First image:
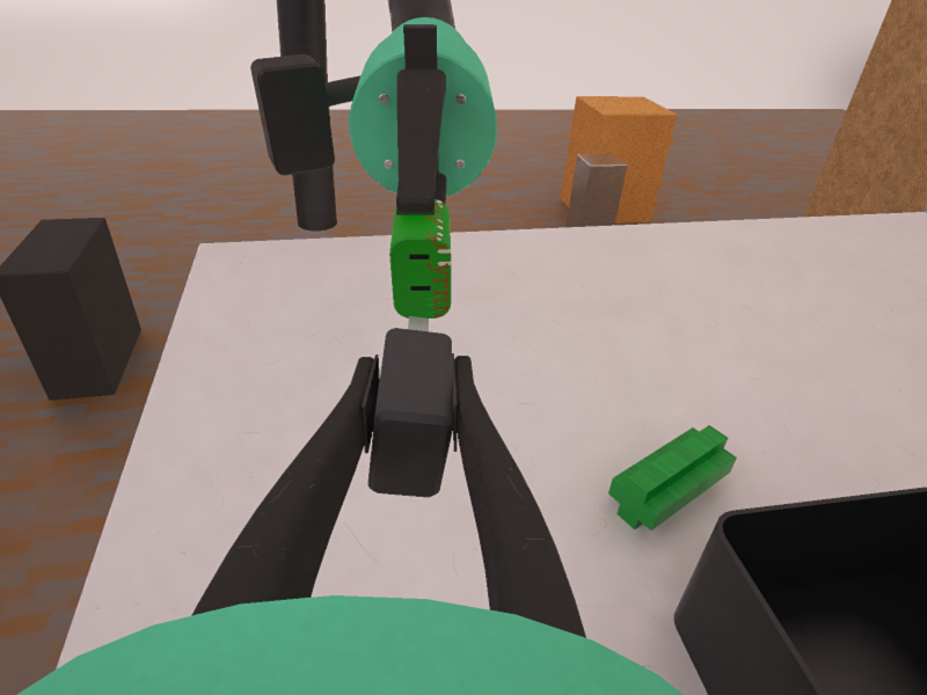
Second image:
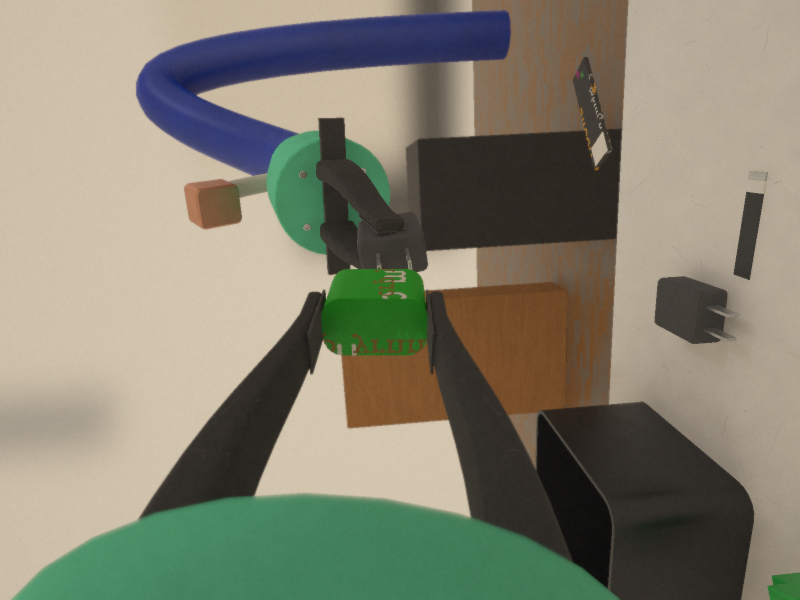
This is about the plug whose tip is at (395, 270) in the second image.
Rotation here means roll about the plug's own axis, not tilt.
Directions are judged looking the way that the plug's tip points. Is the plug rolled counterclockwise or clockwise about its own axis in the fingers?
clockwise

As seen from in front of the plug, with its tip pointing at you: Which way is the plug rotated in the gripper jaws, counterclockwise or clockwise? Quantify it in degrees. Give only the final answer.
9° counterclockwise

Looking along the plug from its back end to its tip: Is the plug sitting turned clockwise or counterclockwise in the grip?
clockwise
